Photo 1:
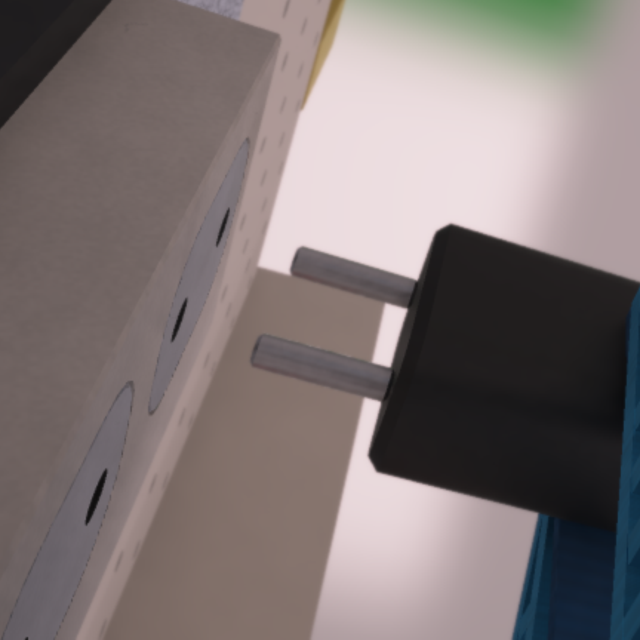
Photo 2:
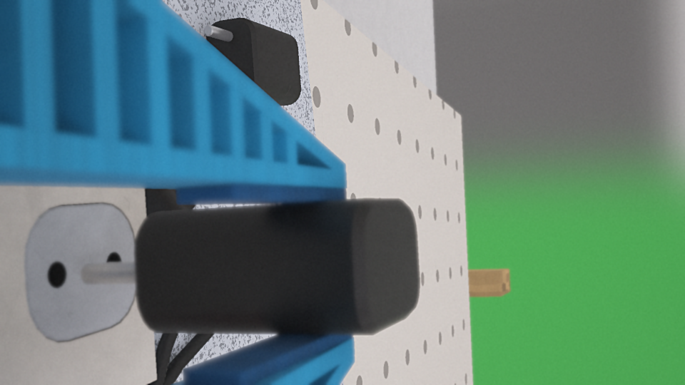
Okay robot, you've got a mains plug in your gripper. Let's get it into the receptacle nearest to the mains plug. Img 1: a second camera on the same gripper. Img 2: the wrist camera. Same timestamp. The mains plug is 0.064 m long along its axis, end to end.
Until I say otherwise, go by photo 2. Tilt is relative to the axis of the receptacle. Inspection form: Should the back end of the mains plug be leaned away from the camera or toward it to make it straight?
The back end should be leaned 2° away from the camera.
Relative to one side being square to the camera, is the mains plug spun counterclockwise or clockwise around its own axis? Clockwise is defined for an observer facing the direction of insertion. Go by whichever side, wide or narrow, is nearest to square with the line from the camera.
Counterclockwise
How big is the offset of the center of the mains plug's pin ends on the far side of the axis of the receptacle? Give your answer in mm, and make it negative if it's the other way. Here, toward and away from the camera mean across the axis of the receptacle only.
-2
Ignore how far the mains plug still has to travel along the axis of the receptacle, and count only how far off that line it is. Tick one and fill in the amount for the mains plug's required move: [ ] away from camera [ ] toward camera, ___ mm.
Away from camera, 2 mm
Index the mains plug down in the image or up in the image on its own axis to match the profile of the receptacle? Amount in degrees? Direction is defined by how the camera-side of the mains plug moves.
2° down
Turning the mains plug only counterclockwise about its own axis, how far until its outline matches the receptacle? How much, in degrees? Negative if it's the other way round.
2
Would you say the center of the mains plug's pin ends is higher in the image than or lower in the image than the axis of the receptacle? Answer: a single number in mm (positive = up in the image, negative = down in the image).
0
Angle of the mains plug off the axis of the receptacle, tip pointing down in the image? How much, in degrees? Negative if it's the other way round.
0
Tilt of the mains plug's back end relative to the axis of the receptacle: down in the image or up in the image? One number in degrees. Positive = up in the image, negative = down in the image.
0
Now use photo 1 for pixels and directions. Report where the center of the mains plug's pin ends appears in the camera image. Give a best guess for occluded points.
(275, 301)
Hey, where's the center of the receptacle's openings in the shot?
(202, 271)
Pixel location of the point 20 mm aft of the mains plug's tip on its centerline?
(425, 344)
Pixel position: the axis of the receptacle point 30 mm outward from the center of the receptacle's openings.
(429, 331)
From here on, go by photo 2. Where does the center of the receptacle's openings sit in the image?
(87, 269)
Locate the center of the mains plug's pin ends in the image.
(117, 269)
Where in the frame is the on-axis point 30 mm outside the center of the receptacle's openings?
(202, 266)
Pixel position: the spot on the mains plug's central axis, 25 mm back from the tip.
(215, 267)
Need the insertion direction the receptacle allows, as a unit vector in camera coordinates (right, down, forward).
[-0.94, 0.06, 0.34]
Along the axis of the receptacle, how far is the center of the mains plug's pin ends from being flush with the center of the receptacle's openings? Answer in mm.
10 mm
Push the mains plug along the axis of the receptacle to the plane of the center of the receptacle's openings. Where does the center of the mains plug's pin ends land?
(81, 270)
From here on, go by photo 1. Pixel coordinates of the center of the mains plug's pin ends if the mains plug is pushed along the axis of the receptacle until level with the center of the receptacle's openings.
(197, 281)
